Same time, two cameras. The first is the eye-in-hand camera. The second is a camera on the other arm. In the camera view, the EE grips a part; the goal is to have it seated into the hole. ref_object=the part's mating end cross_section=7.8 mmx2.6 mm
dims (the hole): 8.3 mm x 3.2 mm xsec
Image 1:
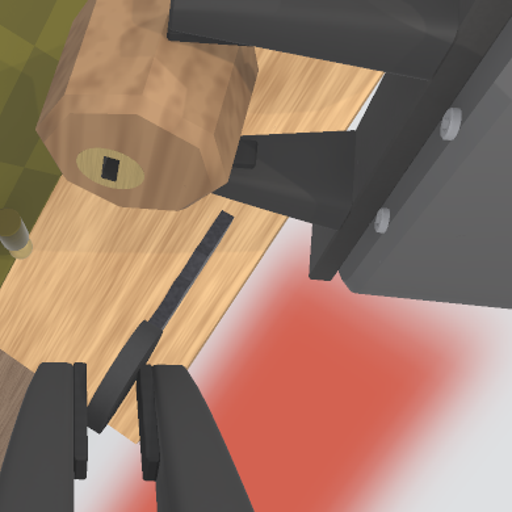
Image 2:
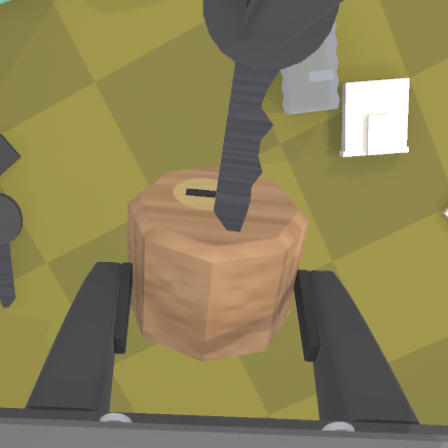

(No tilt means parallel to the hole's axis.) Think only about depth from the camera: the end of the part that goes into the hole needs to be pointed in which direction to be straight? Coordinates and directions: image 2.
Away from the camera

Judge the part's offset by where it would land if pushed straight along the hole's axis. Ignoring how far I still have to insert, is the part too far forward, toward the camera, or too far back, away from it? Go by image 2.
It's too far forward.

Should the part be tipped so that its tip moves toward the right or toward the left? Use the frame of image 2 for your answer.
Its tip should move toward the right.

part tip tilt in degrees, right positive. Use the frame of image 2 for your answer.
-2.4
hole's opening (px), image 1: [110, 169]
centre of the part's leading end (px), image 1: [226, 216]
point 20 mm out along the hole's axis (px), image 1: [81, 260]
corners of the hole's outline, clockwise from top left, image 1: [103, 155], [119, 160], [116, 182], [100, 177]
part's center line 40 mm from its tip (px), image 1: [113, 391]
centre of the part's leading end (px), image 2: [233, 229]
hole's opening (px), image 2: [205, 193]
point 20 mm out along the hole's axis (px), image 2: [213, 101]
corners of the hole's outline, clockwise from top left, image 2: [186, 188], [225, 191], [224, 198], [185, 195]
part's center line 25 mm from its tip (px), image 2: [257, 80]
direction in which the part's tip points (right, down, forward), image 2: [-0.12, 0.92, 0.37]
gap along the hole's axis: 0.006 m
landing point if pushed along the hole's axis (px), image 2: [229, 258]
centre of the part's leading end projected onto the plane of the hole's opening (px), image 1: [234, 186]

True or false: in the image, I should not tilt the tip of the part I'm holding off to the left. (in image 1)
False

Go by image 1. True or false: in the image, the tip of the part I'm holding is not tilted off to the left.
True
